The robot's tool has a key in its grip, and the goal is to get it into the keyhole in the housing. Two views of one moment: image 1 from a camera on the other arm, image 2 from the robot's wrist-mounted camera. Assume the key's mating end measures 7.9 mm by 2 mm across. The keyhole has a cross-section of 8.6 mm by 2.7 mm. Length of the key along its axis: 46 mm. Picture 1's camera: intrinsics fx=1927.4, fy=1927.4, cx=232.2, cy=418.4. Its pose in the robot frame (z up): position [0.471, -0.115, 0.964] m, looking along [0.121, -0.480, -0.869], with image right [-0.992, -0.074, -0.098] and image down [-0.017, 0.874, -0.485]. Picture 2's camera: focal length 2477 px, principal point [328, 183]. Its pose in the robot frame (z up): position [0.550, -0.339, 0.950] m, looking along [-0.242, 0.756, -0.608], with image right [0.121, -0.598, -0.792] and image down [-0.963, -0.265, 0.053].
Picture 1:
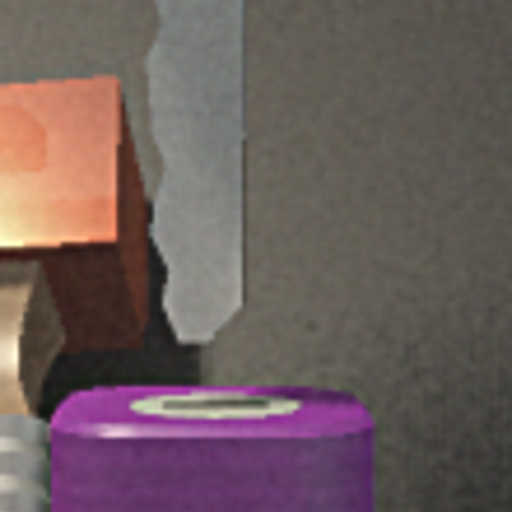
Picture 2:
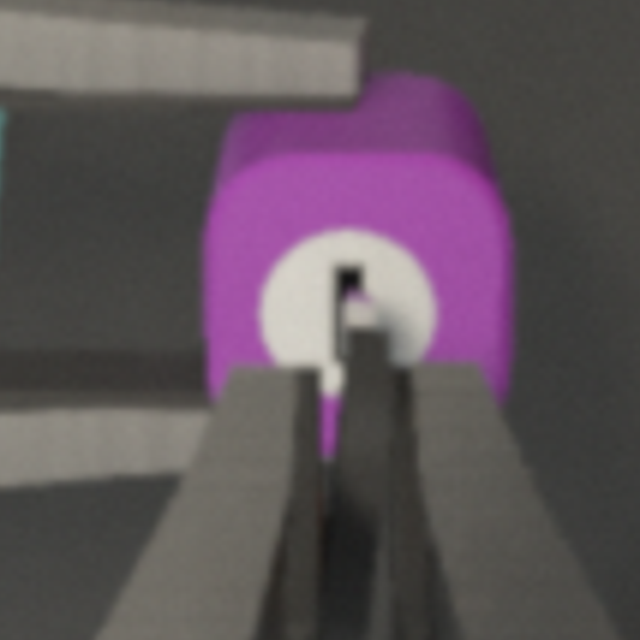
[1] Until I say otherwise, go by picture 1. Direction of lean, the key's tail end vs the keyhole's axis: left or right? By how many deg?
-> 0°
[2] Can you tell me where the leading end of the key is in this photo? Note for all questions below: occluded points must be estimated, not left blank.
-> [194, 339]
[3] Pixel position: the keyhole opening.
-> [216, 405]
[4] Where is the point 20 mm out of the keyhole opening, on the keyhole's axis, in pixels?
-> [215, 159]
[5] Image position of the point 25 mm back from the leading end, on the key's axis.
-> [195, 28]
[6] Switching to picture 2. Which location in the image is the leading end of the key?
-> [356, 313]
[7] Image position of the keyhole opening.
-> [347, 314]
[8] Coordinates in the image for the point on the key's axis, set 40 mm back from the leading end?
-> [355, 501]
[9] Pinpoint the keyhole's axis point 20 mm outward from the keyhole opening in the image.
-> [347, 394]
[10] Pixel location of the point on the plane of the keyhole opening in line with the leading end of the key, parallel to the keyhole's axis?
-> [356, 294]
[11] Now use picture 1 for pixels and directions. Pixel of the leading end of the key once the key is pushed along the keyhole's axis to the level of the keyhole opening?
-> [195, 404]
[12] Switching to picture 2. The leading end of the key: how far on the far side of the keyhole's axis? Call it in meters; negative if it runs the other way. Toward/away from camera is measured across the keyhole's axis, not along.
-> -0.0017
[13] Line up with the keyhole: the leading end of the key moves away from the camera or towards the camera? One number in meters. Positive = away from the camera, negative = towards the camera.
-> 0.0017
